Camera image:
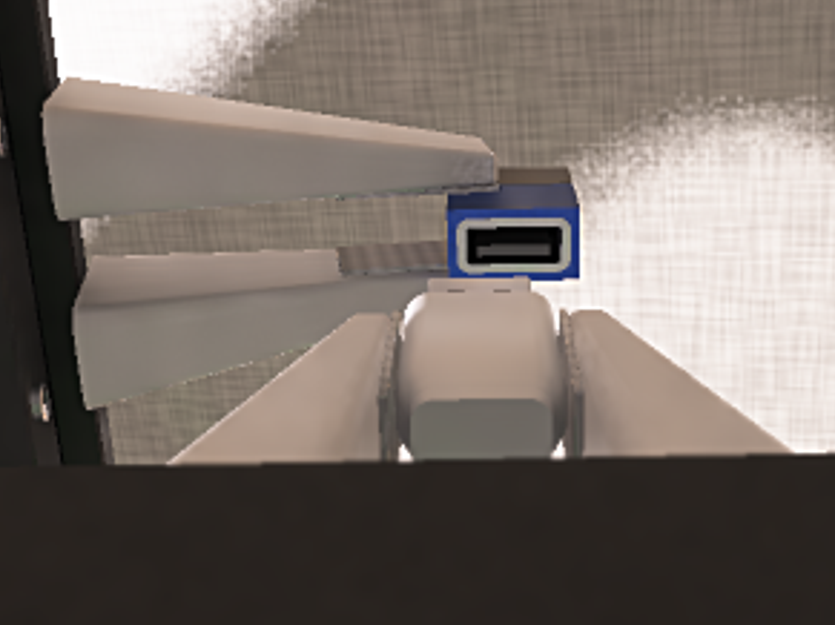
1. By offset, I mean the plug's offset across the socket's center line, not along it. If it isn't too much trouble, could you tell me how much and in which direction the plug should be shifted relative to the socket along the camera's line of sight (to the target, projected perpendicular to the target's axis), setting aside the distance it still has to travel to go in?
1 mm toward the camera
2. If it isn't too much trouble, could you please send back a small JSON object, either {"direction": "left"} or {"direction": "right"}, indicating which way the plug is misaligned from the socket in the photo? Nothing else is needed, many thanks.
{"direction": "left"}
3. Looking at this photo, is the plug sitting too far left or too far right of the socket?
It's sitting too far left.
